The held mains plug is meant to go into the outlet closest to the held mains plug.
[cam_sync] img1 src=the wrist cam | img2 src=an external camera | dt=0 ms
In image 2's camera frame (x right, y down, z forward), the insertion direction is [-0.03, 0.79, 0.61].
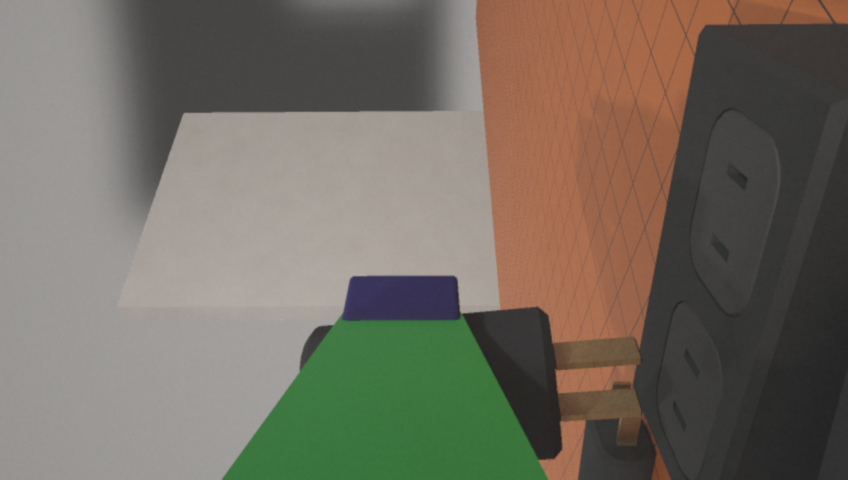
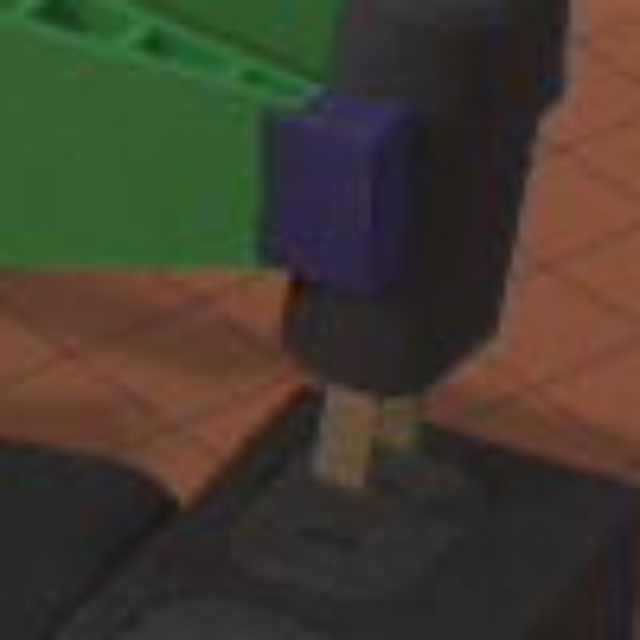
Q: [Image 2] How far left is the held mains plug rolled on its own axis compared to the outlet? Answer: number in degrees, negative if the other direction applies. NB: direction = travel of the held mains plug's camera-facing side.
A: 0

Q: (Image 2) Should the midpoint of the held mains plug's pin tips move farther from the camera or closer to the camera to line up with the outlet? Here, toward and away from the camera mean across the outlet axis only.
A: Farther

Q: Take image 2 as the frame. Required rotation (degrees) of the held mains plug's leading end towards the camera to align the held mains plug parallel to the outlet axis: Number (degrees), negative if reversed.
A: -6

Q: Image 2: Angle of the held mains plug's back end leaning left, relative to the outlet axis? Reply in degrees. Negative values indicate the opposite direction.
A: -8

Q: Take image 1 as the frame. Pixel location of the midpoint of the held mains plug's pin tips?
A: (639, 376)

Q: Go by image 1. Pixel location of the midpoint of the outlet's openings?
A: (685, 390)

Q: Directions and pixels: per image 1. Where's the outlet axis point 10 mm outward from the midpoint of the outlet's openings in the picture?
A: (631, 390)

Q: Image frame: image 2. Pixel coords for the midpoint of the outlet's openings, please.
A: (358, 512)

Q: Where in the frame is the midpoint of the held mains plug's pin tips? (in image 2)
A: (364, 463)

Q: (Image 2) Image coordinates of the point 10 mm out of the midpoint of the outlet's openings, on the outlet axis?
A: (360, 439)

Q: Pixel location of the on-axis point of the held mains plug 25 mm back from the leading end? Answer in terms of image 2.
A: (401, 267)

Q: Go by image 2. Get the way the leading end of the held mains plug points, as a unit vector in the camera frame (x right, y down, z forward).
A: [-0.17, 0.84, 0.51]

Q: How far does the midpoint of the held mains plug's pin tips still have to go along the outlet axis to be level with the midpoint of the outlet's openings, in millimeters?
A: 8.5 mm

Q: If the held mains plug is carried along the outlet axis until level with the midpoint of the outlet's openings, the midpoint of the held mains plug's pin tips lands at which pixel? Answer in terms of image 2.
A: (361, 524)

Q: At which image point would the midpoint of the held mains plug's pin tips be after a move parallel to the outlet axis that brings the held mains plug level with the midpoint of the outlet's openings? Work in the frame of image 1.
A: (684, 376)

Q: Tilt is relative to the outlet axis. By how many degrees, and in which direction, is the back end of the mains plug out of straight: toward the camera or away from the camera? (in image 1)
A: 9°, away from the camera

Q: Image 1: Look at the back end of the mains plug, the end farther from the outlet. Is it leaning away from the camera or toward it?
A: Away
